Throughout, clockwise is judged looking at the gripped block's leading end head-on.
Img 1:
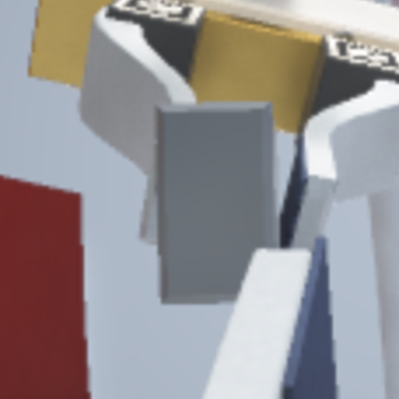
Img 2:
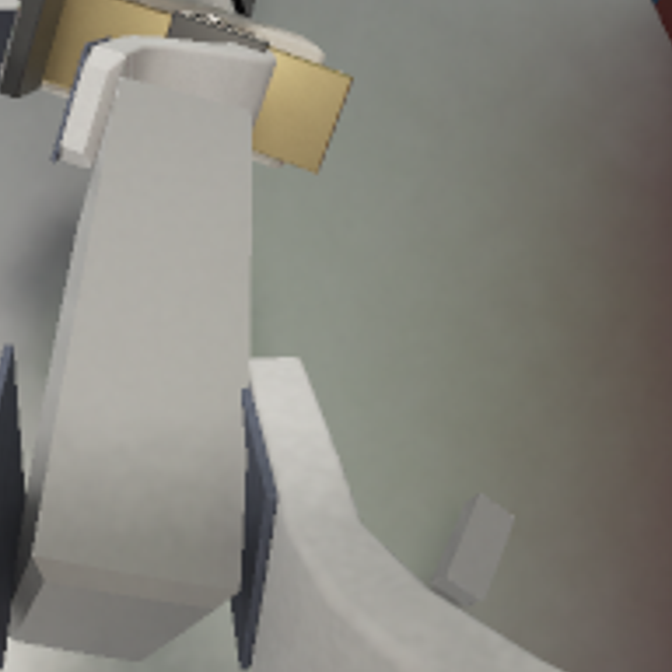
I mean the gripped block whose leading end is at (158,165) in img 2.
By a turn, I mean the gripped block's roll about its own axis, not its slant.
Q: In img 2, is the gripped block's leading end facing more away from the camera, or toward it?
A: Away
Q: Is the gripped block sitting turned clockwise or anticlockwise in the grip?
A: Anticlockwise
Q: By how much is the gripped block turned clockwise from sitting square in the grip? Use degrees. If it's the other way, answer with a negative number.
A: -13
